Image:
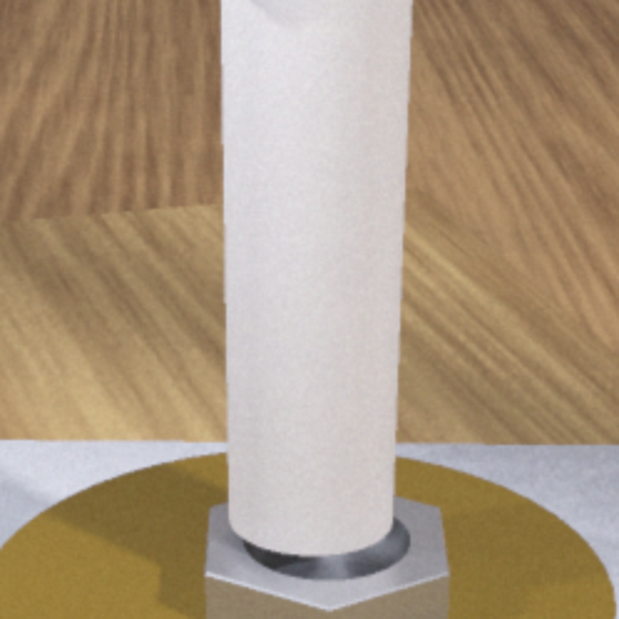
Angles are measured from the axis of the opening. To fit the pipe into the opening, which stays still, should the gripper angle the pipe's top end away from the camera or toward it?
Angle the top end 2 degrees toward the camera.
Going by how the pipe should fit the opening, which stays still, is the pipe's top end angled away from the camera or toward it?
The top end is angled 2 degrees away from the camera.
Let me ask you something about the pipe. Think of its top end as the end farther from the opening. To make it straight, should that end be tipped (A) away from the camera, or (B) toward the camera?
B
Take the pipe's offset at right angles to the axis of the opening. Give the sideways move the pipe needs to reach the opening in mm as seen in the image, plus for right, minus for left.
+2.9 mm
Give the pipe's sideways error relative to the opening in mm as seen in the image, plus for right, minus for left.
-2.9 mm
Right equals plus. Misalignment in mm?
-2.9 mm
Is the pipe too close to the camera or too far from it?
Too far
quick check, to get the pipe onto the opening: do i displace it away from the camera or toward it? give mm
toward the camera, 3.9 mm
